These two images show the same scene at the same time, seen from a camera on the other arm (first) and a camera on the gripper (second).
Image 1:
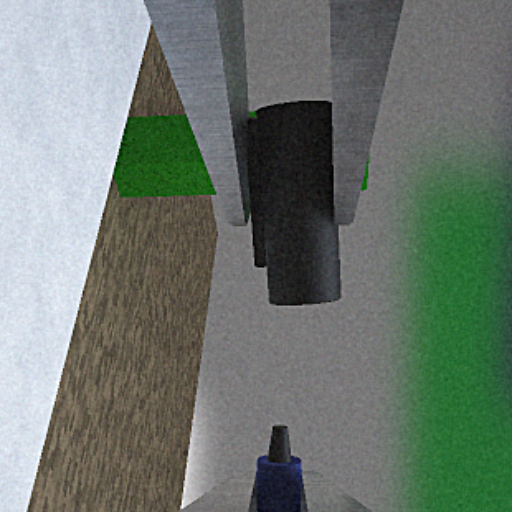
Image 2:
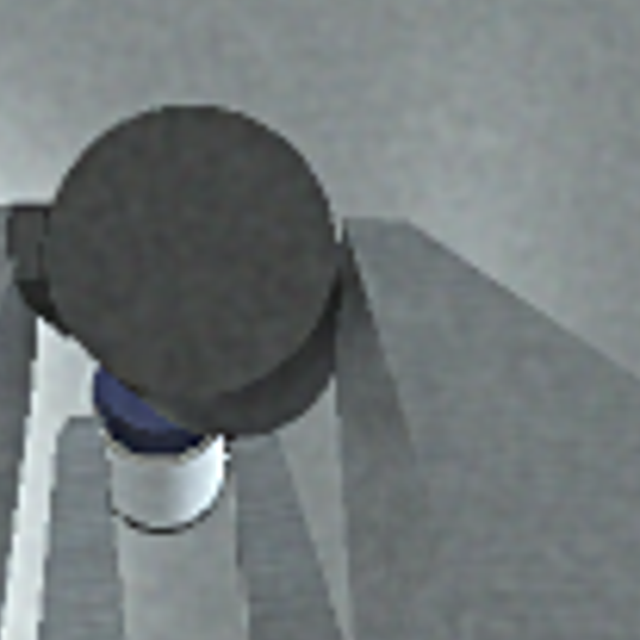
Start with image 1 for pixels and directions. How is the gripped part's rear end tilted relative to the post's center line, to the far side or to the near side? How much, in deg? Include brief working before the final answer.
Leading end at (305, 300)
30 mm back along its center line: (297, 153)
If it were straight, that would be at (309, 154)
The difference has a component of 1.9 px to the near side
At about 0.82 px/mm, that's 1.9 / 0.82 = 2.3 mm
Its rear end leans asin(2.3 / 30) = 4° that way, so its leading end points to the far side
=> 4° to the near side
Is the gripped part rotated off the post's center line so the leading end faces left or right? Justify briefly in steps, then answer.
Leading end at (305, 300)
30 mm back along its center line: (297, 153)
If it were straight, that would be at (309, 154)
The difference has a component of 12.5 px left
At about 4.88 px/mm, that's 12.5 / 4.88 = 2.6 mm
Its rear end leans asin(2.6 / 30) = 5° that way, so its leading end points right
=> Right
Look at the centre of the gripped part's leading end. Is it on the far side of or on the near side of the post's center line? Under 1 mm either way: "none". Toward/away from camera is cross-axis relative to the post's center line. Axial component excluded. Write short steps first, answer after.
Leading end at (305, 300), post at (280, 426)
Gap along the axis ≈ 28.6 mm
Pushed straight on, it lands at (301, 431)
Its miss has a component of 3.5 px to the near side
Scale that way ≈ 0.96 px/mm
Offset = 3.5 / 0.96 = 3.6 mm
=> Near side
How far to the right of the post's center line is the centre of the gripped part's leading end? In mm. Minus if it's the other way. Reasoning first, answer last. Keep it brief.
Leading end at (305, 300), post at (280, 426)
Gap along the axis ≈ 28.6 mm
Pushed straight on, it lands at (301, 431)
Its miss has a component of 21.0 px right
Scale that way ≈ 4.47 px/mm
Offset = 21.0 / 4.47 = 4.7 mm
=> 4.7
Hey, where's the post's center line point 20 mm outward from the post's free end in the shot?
(282, 338)
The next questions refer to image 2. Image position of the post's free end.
(157, 351)
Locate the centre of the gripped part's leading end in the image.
(230, 323)
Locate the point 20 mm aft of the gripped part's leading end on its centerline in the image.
(211, 289)
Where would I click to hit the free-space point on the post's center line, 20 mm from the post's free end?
(156, 301)
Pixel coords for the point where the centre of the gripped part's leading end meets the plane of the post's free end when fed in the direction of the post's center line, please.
(222, 392)
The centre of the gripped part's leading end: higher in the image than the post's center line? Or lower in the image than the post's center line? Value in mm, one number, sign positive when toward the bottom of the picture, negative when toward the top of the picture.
3.2
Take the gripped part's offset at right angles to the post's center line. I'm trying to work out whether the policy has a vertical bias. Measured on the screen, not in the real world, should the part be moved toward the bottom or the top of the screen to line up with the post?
Top
